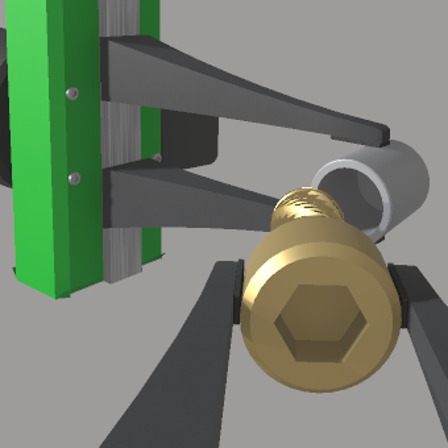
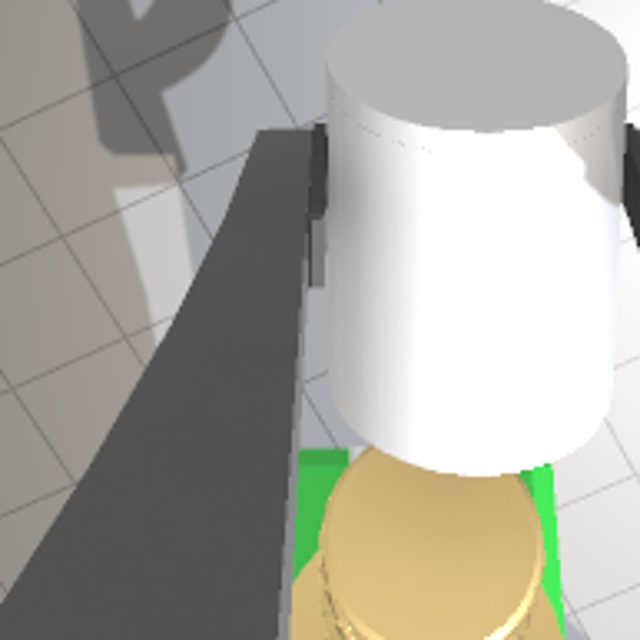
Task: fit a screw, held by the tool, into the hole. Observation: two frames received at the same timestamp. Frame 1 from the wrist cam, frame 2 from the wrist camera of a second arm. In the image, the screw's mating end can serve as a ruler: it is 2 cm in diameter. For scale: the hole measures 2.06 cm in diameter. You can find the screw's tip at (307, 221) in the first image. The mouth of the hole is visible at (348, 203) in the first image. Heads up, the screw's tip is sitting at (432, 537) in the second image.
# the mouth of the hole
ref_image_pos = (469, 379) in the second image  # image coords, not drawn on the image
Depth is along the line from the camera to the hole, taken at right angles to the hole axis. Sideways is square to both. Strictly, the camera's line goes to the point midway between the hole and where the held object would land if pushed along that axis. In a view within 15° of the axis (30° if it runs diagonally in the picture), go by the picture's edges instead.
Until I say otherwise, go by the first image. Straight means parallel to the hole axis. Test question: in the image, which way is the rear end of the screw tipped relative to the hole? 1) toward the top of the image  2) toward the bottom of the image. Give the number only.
2
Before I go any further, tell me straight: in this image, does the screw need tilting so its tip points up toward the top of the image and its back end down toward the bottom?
No
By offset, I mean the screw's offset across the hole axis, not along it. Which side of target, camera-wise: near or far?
Far.
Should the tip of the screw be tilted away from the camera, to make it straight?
No
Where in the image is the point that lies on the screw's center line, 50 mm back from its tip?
(318, 306)
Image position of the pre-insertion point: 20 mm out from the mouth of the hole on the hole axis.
(315, 224)
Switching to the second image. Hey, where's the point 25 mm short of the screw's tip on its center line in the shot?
(423, 621)
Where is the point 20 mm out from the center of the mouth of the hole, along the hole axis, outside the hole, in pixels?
(465, 564)
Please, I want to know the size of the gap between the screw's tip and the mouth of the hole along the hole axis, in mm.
10.4 mm
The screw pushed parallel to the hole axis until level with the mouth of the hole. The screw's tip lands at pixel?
(434, 435)
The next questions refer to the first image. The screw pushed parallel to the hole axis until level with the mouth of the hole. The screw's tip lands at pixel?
(324, 211)
